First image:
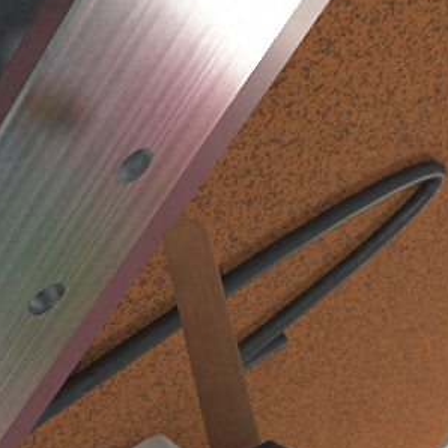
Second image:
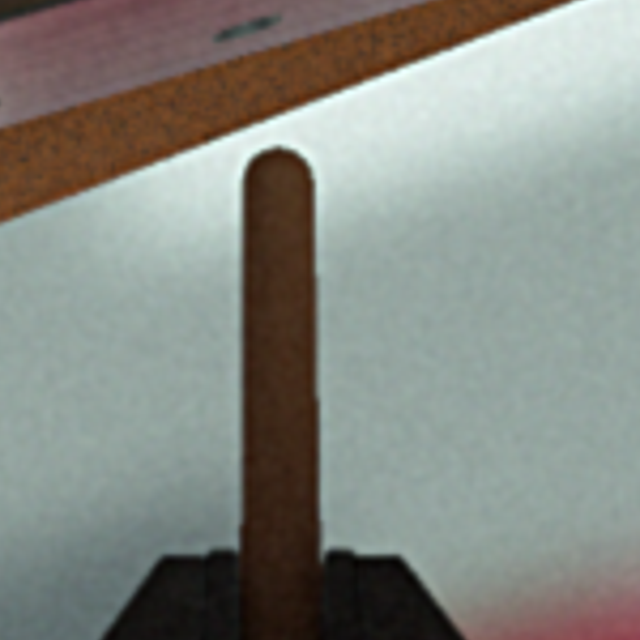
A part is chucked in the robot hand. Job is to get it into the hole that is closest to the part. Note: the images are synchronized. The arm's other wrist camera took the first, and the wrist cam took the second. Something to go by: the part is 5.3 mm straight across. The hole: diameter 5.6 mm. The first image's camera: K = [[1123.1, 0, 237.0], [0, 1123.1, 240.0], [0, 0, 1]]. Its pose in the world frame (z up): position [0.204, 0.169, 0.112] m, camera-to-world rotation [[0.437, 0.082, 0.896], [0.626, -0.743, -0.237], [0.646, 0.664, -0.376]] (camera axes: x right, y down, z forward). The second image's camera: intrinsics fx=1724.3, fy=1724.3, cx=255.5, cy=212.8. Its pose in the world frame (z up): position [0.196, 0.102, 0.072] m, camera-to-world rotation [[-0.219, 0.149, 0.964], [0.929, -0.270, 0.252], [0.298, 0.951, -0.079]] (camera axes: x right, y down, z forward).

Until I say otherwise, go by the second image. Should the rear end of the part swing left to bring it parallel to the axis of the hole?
No
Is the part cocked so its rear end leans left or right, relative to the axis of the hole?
Left
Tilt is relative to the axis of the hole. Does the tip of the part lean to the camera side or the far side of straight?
It leans to the far side, by 23°.
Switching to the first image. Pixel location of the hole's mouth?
x=134, y=166
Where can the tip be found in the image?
x=182, y=221
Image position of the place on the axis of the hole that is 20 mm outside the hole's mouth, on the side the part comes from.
x=245, y=281
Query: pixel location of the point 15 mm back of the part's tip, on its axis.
x=209, y=336
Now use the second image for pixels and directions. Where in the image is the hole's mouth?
x=247, y=28
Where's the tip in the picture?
x=278, y=150
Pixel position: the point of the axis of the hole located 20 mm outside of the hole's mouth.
x=329, y=288
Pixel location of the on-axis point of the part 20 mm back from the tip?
x=279, y=409
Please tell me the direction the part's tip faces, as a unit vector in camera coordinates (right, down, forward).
[0.00, -0.90, 0.45]
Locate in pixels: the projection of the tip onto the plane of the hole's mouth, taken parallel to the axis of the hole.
x=240, y=30
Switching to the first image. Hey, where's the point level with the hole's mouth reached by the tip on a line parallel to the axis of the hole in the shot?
x=132, y=169
